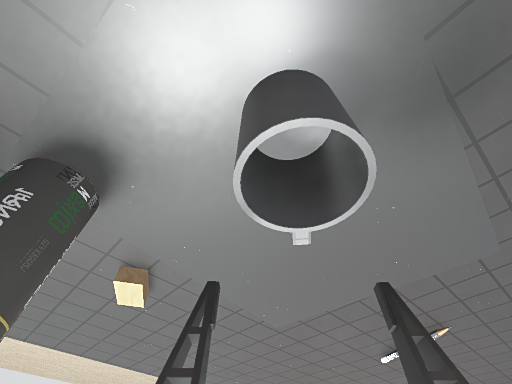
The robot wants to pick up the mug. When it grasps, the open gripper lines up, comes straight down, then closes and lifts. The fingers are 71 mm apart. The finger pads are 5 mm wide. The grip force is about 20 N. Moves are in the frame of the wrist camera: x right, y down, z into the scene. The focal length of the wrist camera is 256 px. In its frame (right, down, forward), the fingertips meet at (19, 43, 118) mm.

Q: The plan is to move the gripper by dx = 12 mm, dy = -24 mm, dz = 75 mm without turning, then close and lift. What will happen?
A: It's held firmly, and lifts cleanly.

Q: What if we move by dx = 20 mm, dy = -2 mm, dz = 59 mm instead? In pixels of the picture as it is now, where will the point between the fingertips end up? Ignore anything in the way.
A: (311, 250)

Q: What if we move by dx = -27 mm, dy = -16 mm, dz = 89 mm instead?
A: (245, 225)

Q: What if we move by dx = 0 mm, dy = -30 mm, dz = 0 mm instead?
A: (296, 219)

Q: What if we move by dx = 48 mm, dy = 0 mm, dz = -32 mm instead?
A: (455, 318)

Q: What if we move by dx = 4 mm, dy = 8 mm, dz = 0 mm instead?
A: (305, 302)

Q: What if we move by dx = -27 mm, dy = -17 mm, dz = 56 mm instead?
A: (244, 230)

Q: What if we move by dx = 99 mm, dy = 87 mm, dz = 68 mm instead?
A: (418, 369)

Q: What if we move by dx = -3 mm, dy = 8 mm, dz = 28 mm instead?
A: (283, 280)
